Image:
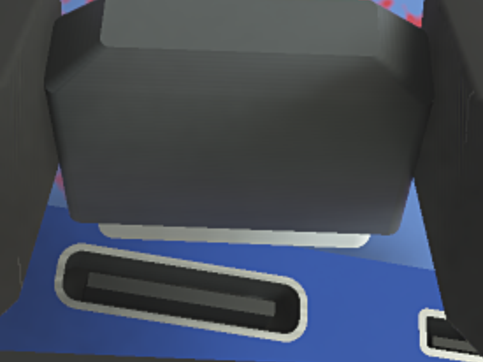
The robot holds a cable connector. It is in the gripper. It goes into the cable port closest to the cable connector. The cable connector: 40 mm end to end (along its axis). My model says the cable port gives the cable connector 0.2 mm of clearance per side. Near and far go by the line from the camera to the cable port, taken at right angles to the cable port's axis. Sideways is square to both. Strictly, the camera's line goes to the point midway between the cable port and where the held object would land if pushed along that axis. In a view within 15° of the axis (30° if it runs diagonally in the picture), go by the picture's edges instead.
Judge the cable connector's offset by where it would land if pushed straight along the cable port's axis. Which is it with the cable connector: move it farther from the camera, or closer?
Move it closer to the camera, 1.8 mm.
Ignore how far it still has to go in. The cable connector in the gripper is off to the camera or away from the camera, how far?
Away from the camera, 1.8 mm.
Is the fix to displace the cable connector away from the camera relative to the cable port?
No
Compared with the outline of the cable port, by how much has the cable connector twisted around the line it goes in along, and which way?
Anticlockwise, 2°.
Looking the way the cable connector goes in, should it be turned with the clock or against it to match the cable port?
With it
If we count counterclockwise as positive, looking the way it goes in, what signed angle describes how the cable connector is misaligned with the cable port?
2°
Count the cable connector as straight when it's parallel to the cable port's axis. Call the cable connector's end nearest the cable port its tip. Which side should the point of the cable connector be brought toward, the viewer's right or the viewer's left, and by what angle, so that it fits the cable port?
The viewer's left, 13°
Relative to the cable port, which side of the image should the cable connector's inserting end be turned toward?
Left
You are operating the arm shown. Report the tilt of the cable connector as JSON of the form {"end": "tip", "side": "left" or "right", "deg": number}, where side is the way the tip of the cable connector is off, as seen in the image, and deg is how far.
{"end": "tip", "side": "right", "deg": 13}
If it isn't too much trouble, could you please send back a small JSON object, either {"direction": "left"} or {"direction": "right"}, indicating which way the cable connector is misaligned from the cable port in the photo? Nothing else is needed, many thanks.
{"direction": "right"}
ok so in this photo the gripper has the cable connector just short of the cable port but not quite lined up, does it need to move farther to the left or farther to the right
farther to the left
